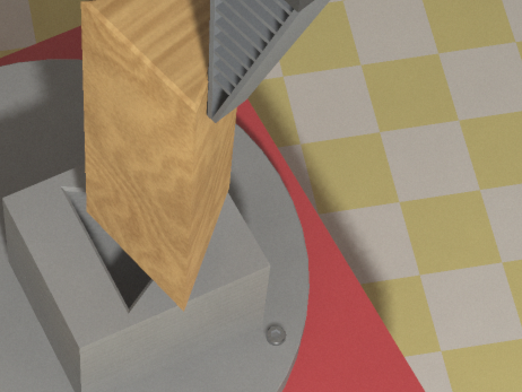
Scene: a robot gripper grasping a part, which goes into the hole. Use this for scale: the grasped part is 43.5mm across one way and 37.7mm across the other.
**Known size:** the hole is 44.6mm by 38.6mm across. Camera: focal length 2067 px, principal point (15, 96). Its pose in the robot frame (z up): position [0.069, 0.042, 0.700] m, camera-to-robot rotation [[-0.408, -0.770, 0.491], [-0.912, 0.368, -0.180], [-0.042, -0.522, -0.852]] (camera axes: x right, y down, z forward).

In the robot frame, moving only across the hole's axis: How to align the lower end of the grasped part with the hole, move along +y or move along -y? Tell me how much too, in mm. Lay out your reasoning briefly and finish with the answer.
Move right ≈ -9.6 mm, along [-0.46, -0.89, 0.00]
Move to the far side ≈ 8.1 mm, along [0.89, -0.46, 0.00]
y: -9.6 × -0.89 + 8.1 × -0.46 = 4.8 mm
Answer: +y, 4.8 mm
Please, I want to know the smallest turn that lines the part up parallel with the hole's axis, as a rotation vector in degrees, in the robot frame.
[0, 0, 0]
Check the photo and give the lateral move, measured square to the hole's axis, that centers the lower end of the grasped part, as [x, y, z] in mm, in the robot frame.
[11.6, 4.8, 0.0]
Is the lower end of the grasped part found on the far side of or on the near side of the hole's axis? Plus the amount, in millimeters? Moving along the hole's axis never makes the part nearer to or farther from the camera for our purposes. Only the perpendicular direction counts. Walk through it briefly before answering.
Bottom at (166, 237), hole at (134, 231)
Gap along the axis ≈ 11.8 mm
Pushed straight in, it lands at (165, 256)
Its miss has a component of 23.7 px to the near side
Scale that way ≈ 2.94 px/mm
Offset = 23.7 / 2.94 = 8.1 mm
Answer: near side, 8.1 mm
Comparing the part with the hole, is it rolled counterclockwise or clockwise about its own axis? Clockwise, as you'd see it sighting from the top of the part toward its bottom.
counterclockwise
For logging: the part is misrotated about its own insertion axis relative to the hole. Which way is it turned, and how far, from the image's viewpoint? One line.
counterclockwise 15 degrees
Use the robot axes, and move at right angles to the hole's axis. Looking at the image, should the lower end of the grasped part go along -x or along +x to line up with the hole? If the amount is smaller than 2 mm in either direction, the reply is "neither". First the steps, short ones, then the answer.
Move right ≈ -9.6 mm, along [-0.46, -0.89, 0.00]
Move to the far side ≈ 8.1 mm, along [0.89, -0.46, 0.00]
x: -9.6 × -0.46 + 8.1 × 0.89 = 11.6 mm
Answer: +x
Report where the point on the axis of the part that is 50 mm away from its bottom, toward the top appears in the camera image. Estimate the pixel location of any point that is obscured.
(170, 154)
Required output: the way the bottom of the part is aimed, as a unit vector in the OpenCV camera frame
[0.04, 0.52, 0.85]
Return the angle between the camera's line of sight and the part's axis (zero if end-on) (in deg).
28 degrees
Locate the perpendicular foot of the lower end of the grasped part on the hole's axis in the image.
(135, 212)
